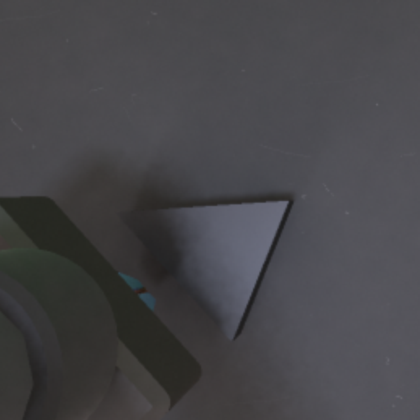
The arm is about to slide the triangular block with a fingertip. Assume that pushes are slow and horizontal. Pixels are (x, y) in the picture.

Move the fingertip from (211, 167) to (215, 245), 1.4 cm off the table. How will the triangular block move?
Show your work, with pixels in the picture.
In the picture, it goes mostly down.
The center of mass is at (217, 249).
The push's line passes through the center of mass.
Pushing down, through the center of mass, slides it with almost no turn.
Answer: It slides along with almost no turn.
